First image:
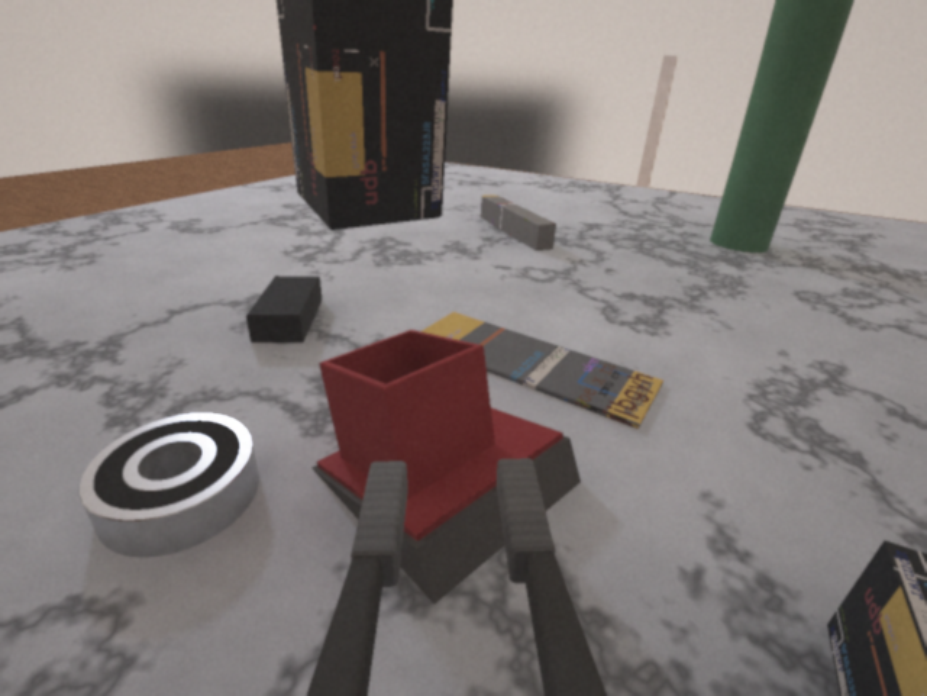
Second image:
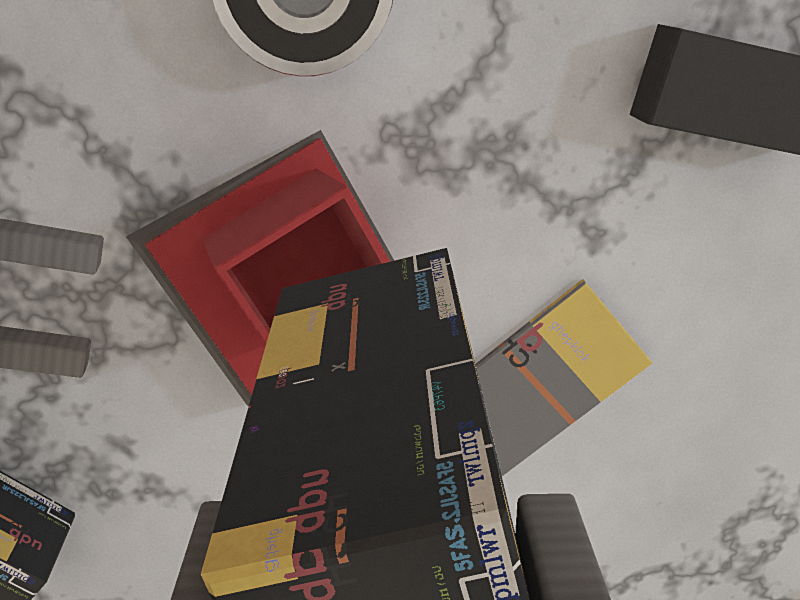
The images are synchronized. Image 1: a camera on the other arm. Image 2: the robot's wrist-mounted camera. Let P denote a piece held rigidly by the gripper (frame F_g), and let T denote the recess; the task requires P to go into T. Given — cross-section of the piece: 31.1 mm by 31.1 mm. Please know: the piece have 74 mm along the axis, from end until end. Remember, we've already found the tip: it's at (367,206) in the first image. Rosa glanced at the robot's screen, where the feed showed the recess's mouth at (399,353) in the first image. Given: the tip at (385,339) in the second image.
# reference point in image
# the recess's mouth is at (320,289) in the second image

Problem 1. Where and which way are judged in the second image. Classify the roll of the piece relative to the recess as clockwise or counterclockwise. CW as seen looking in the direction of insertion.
clockwise
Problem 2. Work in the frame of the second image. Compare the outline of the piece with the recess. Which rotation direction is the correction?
Counterclockwise
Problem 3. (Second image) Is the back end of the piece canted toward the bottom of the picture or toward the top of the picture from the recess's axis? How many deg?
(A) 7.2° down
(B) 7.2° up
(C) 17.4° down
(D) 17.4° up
A
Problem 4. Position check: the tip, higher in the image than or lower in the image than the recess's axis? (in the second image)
higher
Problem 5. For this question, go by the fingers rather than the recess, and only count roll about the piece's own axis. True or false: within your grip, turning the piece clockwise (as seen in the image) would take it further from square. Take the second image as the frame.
False
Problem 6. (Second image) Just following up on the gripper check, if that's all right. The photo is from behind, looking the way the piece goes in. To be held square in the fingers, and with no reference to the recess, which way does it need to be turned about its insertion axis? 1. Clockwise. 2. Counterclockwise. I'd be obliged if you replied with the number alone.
1
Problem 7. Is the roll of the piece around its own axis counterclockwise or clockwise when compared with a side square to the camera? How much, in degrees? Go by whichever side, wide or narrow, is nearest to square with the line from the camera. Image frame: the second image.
13.8° counterclockwise
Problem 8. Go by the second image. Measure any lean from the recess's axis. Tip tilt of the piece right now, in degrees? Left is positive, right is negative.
-16.6°
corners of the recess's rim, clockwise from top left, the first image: (327,361), (410,331), (474,345), (386,384)
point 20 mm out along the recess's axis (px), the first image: (388,289)
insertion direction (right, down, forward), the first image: [0.13, 0.94, 0.31]
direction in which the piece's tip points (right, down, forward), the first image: [-0.07, 0.84, 0.54]
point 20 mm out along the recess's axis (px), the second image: (340,313)
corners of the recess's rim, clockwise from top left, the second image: (226,270), (344,197), (406,306), (297,376)
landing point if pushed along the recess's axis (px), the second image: (332,281)
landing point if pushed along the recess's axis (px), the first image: (393,351)
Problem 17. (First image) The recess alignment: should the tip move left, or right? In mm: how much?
1.8 mm right
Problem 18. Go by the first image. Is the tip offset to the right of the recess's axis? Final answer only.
no
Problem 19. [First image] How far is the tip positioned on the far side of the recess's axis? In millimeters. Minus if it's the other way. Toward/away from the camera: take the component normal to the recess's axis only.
2.9
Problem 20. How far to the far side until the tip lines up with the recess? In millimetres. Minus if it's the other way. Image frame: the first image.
-2.9
